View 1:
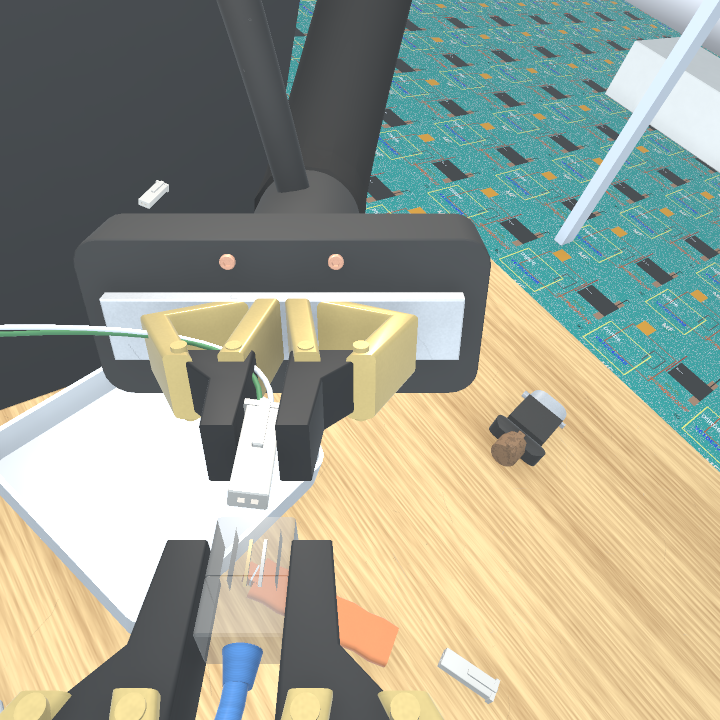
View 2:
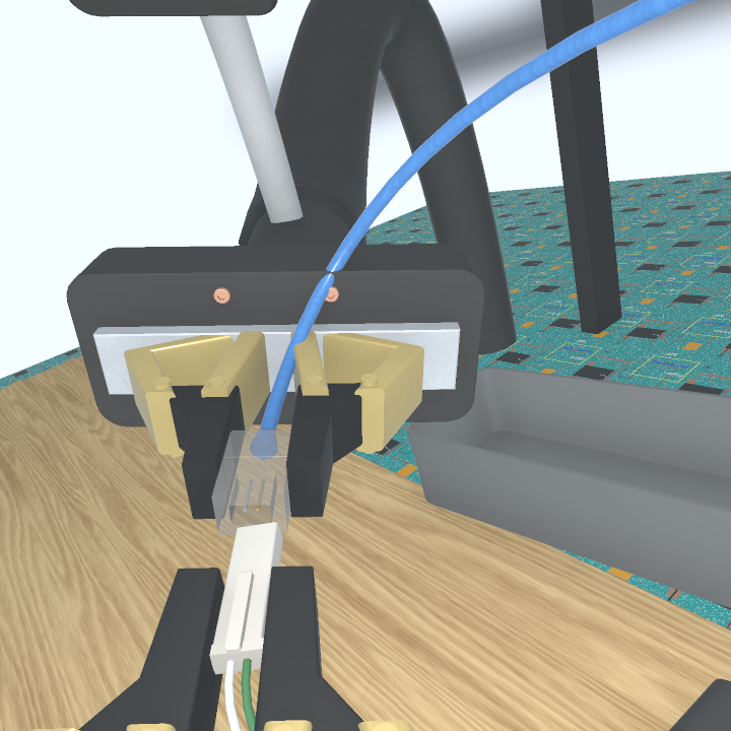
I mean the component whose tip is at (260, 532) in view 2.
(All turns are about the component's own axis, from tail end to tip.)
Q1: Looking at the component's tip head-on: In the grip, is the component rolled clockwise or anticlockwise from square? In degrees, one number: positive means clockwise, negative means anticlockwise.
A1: 10.5
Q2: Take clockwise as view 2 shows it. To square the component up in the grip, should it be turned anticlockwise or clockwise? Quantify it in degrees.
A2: 10.5 deg clockwise
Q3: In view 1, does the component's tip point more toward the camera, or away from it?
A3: toward
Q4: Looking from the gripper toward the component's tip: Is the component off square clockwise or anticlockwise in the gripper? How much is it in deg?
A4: 10.5 deg anticlockwise
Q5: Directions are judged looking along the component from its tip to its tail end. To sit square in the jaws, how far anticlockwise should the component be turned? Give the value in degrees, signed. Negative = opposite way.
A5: 10.5
